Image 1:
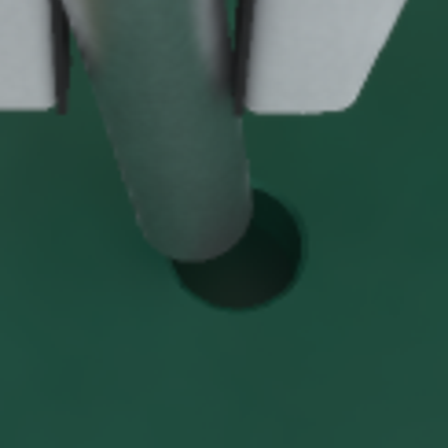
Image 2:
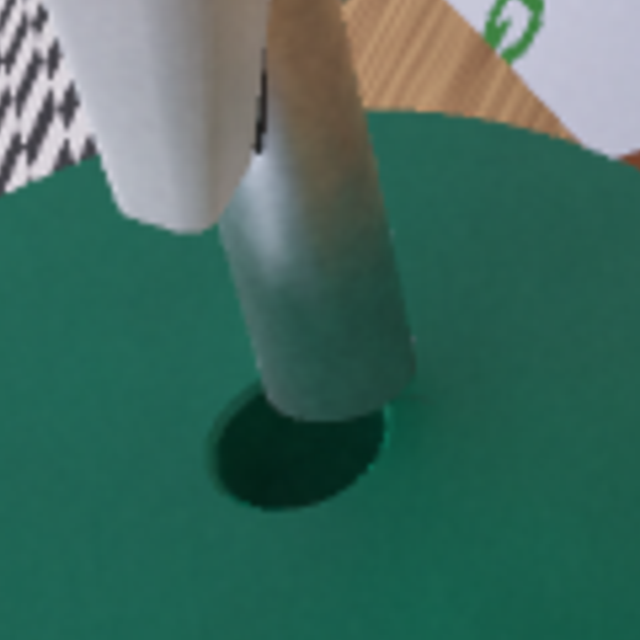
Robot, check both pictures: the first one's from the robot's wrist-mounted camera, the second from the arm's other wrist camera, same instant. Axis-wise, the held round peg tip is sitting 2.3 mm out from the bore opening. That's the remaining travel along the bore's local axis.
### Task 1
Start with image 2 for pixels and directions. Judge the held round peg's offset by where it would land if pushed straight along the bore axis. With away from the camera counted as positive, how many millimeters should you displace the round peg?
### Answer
-1.6 mm
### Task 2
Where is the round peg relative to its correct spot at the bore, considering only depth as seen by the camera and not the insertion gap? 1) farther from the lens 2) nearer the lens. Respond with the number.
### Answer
1
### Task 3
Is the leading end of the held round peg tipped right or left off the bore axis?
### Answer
Left
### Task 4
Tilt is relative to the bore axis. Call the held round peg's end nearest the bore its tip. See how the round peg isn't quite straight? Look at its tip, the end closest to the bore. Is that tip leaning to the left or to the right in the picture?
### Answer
Left
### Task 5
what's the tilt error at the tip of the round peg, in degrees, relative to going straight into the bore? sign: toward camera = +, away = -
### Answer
+6°
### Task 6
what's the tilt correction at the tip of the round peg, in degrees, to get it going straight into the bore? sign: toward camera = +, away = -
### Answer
-6°
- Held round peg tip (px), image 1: [194, 207]
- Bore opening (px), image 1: [235, 243]
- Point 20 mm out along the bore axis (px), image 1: [257, 135]
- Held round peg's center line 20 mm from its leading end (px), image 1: [165, 84]
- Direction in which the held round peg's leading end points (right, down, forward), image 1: [0.16, 0.30, 0.94]
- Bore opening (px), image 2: [296, 434]
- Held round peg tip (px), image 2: [339, 371]
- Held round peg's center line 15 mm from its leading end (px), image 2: [291, 173]
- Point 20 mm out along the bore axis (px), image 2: [196, 201]
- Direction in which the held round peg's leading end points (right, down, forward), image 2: [0.24, 0.76, 0.61]
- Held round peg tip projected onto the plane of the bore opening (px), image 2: [348, 395]
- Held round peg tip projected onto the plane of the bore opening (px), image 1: [193, 218]
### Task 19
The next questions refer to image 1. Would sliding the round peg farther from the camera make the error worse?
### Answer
Yes
